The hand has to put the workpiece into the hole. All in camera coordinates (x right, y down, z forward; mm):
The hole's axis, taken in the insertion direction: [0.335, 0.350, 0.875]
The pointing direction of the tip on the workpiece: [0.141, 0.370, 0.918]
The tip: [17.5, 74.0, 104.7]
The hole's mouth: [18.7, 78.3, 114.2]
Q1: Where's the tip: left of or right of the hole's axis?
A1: right
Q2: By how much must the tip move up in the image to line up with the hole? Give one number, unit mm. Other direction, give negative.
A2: -0.5
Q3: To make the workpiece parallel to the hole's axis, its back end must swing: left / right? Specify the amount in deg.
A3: left, 11.5°
